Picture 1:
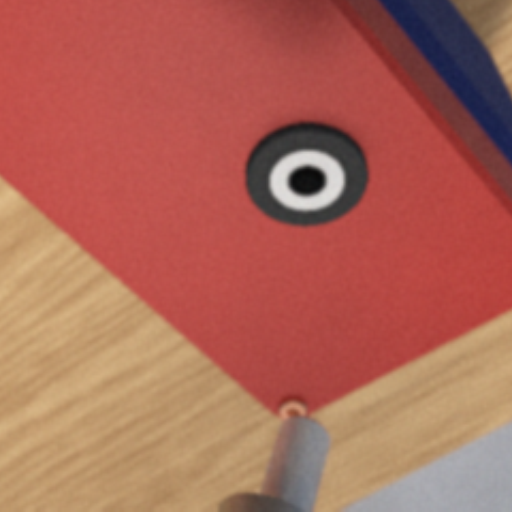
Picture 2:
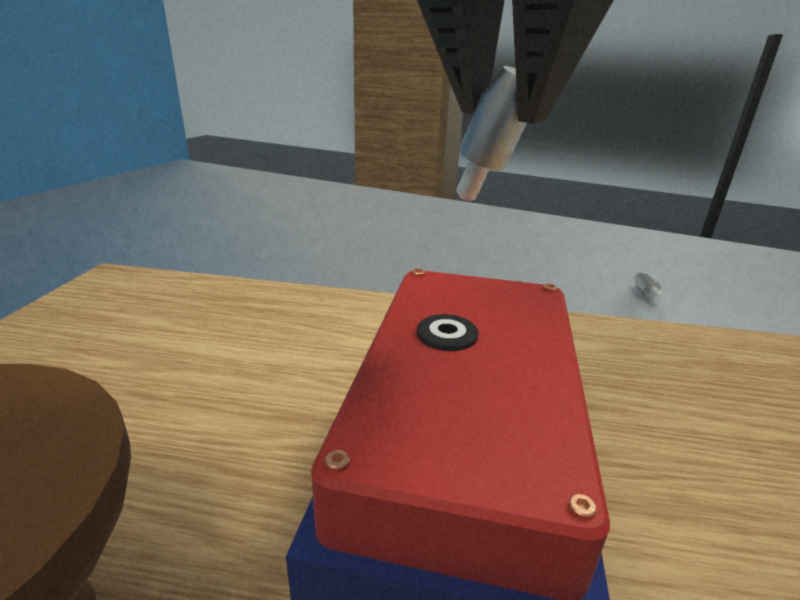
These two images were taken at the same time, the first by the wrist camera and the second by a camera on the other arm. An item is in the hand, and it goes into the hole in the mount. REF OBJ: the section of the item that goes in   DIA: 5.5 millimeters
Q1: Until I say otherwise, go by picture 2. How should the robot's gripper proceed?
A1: Tilt the item's back end 17 degrees to the left and 9 degrees away from the viewer, pivoting on its leading end. Shift the item 1.3 mm to the left and 2.9 mm away from the viewer. Then slide it straight in.
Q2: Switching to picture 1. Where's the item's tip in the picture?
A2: (307, 426)
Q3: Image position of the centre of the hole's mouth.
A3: (307, 180)
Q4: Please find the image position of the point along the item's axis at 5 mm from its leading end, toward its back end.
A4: (294, 471)
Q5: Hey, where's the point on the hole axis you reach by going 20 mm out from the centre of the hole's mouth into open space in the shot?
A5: (317, 281)
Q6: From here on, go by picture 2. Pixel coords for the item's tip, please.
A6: (464, 196)
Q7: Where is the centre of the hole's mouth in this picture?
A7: (447, 328)
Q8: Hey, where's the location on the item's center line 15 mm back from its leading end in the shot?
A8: (489, 142)
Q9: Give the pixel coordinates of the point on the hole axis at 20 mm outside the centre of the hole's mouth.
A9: (453, 268)
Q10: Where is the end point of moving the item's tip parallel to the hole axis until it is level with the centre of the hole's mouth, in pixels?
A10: (451, 333)
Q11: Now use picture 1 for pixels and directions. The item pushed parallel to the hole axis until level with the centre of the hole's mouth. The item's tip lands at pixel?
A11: (288, 174)
